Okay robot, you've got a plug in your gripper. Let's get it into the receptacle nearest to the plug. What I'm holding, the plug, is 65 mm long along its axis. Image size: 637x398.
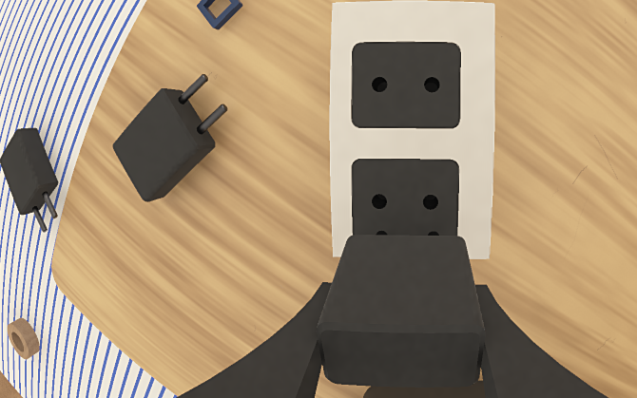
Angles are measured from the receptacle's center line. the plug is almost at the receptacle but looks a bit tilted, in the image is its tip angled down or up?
its tip is angled up.
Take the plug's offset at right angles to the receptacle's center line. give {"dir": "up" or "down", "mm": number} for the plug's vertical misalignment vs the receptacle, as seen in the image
{"dir": "down", "mm": 12}
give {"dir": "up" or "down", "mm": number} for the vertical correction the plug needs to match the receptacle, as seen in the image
{"dir": "up", "mm": 12}
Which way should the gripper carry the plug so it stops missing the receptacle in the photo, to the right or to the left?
It should carry it to the left.
